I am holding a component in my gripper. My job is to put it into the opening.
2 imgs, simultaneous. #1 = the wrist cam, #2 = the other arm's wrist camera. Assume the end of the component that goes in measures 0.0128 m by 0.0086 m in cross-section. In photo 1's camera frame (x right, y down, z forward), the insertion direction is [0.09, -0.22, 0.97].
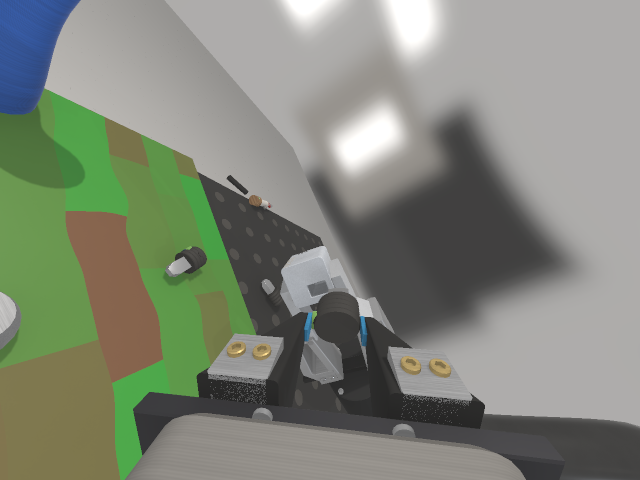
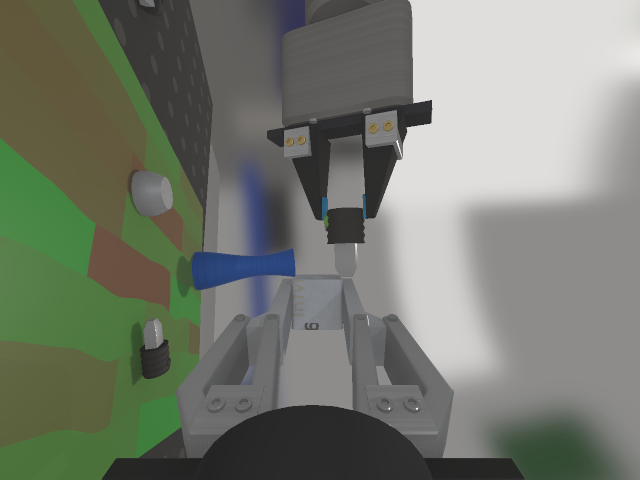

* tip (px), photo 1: (339,291)
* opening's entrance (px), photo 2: (324,277)

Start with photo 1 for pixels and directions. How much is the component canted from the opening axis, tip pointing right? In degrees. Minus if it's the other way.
1
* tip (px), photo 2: (346,276)
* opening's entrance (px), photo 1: (318,289)
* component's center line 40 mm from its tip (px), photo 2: (345,212)
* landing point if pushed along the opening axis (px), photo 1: (339,290)

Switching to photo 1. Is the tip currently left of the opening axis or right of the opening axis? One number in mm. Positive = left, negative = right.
-14.4
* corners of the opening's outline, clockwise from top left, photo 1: (307,286), (324,280), (329,292), (311,297)
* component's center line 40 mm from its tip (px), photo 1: (336,325)

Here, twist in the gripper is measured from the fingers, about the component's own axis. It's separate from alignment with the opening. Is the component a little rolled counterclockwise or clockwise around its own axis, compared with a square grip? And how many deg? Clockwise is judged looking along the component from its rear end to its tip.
counterclockwise, 6 degrees
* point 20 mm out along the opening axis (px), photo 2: (324,246)

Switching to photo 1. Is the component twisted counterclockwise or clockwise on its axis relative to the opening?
clockwise

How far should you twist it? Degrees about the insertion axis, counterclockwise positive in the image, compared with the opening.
+15

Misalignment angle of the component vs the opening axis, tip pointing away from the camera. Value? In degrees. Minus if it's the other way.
0

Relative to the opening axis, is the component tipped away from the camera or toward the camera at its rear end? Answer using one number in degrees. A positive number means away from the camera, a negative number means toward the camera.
0
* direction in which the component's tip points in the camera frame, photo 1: [0.12, -0.21, 0.97]
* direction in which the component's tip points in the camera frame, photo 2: [0.02, 1.00, -0.05]
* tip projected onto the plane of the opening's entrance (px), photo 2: (346,278)
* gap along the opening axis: 1.2 mm
